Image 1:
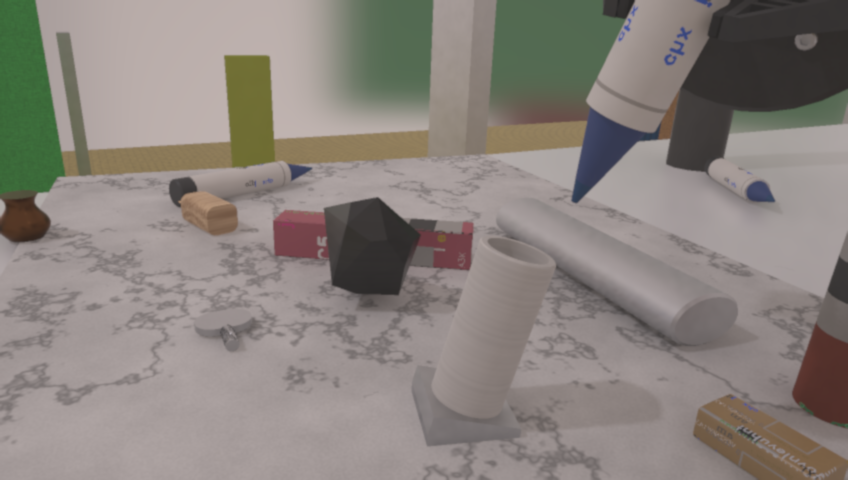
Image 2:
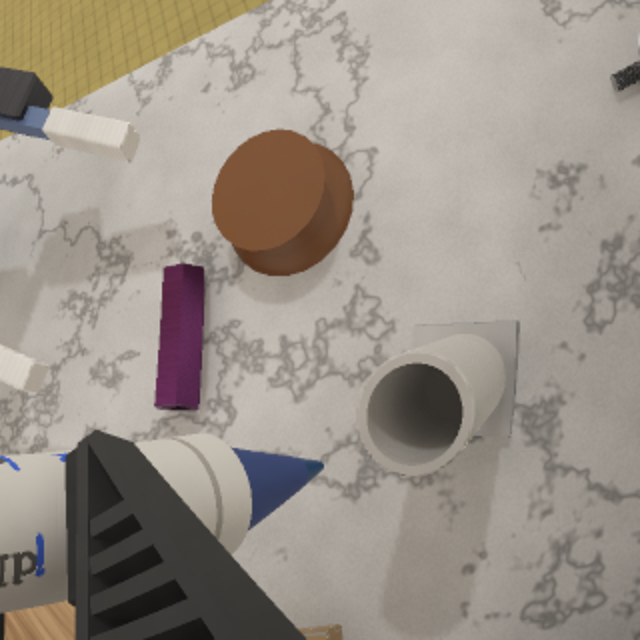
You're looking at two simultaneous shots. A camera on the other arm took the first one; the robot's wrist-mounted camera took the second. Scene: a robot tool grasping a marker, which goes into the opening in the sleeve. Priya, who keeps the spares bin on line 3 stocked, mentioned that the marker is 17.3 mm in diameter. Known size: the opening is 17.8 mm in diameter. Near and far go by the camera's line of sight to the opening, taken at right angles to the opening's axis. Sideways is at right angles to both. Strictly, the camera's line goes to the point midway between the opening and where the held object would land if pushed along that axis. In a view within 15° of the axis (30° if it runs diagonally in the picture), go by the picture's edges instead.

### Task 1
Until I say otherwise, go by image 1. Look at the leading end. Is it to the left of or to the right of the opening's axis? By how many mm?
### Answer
Right, 9.3 mm
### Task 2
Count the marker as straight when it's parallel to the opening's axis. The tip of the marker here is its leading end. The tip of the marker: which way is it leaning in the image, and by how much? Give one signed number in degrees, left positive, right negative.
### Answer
7°
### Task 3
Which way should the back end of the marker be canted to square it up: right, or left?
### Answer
It should be canted left.
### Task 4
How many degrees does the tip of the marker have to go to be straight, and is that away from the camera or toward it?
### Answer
13°, toward the camera
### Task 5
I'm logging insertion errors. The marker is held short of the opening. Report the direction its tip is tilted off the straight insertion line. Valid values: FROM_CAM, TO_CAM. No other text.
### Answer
FROM_CAM
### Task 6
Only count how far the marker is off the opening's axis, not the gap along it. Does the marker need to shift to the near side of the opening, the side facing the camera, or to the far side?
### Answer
far
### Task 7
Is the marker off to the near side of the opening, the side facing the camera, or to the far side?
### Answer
near
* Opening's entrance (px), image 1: [518, 250]
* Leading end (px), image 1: [574, 201]
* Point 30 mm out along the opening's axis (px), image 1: [555, 145]
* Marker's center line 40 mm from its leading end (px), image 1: [655, 50]
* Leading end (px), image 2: [319, 466]
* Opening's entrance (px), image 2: [413, 414]
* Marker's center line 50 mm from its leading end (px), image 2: [22, 531]
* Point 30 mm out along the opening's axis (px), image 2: [356, 452]
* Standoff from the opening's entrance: 18.7 mm
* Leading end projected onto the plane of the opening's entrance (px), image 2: [359, 442]
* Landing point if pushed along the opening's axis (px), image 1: [549, 268]
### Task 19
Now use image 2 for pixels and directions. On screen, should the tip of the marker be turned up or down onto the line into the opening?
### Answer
up
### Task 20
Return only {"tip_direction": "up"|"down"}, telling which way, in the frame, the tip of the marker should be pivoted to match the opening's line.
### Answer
{"tip_direction": "up"}
